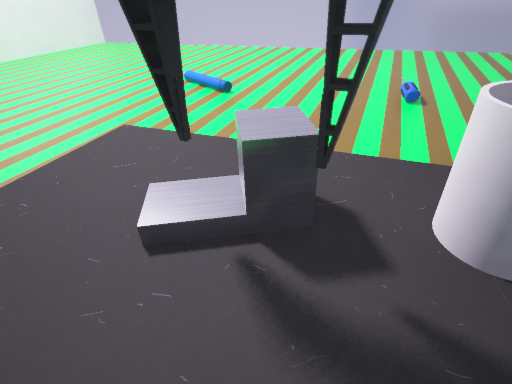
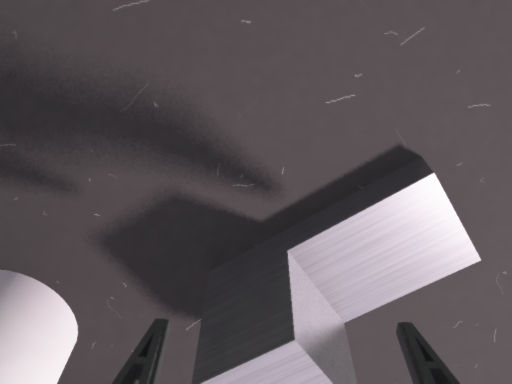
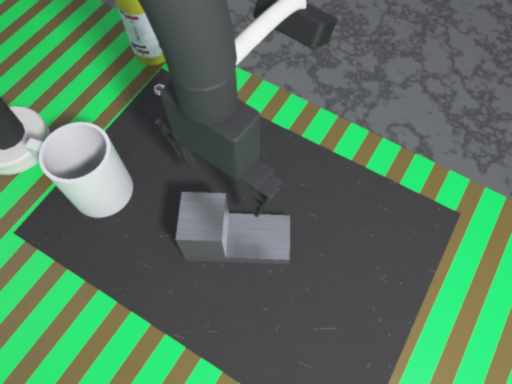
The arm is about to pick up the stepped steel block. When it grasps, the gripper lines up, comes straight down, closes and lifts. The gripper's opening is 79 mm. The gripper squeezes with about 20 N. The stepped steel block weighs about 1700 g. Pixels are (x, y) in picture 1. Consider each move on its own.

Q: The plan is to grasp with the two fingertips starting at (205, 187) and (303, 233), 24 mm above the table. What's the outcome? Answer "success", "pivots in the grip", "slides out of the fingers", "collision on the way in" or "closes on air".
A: slides out of the fingers

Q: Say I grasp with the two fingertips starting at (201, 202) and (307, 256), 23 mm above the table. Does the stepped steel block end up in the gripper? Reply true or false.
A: false
